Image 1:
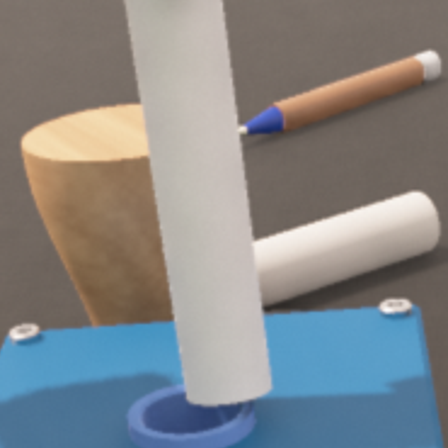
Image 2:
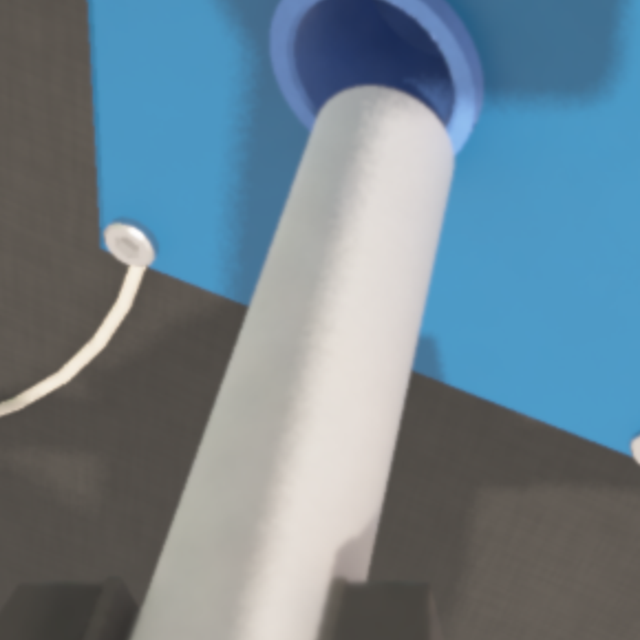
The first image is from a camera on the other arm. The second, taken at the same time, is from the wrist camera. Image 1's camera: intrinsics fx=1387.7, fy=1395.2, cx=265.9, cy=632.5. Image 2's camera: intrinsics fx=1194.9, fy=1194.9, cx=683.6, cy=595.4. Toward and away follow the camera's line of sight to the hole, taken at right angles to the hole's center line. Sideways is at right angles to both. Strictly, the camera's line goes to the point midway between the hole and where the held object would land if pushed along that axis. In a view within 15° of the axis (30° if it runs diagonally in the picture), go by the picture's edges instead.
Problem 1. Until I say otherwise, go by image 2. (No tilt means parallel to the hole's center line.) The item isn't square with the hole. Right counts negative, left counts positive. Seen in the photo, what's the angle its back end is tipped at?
-9°
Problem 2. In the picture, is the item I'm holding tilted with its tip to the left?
Yes
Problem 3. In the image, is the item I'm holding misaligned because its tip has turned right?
No
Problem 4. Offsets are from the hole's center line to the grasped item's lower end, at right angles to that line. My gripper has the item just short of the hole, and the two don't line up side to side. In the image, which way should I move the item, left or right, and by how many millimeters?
Left, 5.2 mm
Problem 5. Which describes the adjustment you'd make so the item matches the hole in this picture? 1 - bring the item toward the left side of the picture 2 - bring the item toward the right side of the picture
1
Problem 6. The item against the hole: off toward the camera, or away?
away
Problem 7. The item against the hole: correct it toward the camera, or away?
toward the camera
